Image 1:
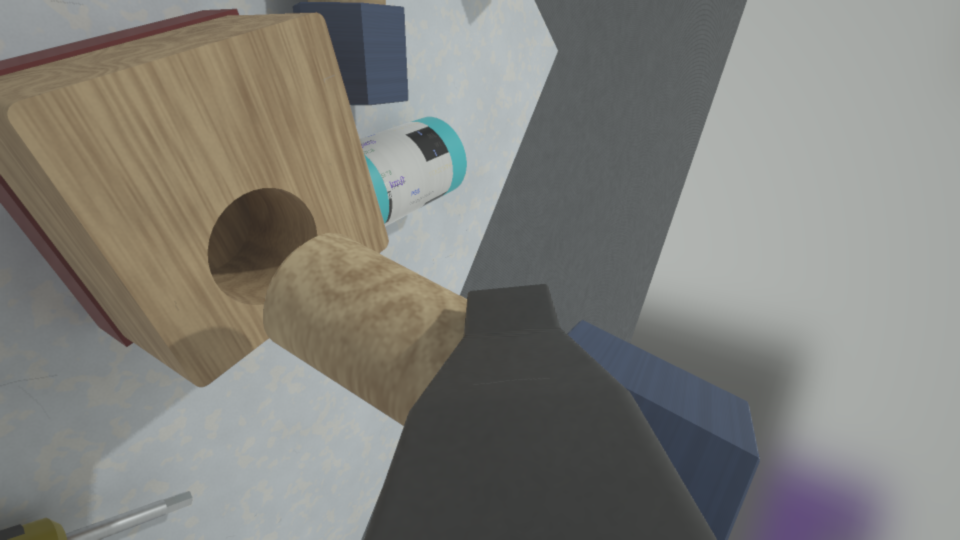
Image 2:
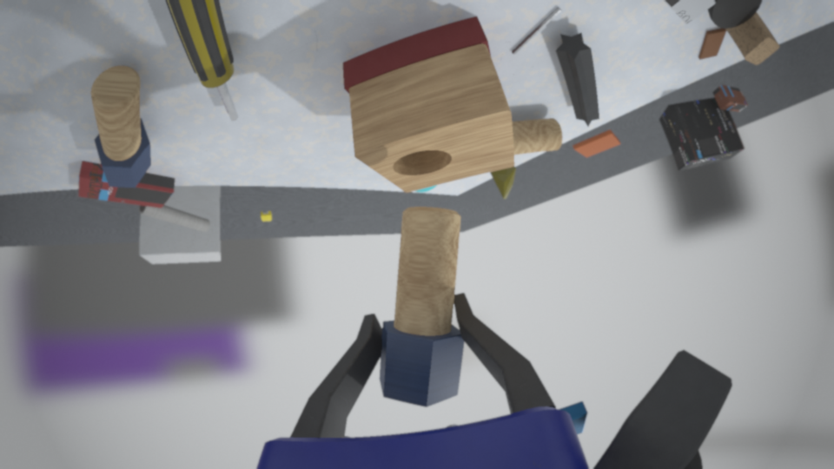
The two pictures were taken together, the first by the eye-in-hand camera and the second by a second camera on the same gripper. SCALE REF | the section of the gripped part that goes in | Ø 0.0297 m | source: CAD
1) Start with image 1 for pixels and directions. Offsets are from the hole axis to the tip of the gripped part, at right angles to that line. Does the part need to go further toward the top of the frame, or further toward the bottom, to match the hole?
Further toward the top
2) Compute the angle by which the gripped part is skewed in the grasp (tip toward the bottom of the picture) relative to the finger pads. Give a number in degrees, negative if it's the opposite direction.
-19
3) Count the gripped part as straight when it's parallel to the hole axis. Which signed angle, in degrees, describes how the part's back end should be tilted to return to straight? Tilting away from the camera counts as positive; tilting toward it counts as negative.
-14°
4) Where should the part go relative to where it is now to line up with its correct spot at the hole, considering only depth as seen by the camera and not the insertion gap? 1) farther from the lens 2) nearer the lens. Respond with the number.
1
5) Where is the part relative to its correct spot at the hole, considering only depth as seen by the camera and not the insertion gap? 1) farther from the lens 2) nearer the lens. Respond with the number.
2
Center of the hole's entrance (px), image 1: (267, 247)
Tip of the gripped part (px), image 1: (308, 286)
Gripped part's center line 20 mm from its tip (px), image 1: (373, 324)
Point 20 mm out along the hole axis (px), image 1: (312, 264)
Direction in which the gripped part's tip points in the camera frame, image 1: [-0.85, -0.42, 0.32]
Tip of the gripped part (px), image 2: (432, 210)
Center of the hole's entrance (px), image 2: (422, 163)
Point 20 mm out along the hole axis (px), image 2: (428, 196)
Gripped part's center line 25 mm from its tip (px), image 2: (428, 259)
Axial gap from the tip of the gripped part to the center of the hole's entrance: 30.8 mm
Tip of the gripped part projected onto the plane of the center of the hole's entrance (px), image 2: (422, 156)
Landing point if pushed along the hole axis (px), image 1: (235, 256)
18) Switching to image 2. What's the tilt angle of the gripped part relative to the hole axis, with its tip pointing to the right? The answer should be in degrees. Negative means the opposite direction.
14
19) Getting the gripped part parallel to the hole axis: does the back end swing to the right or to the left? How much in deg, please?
14 degrees right
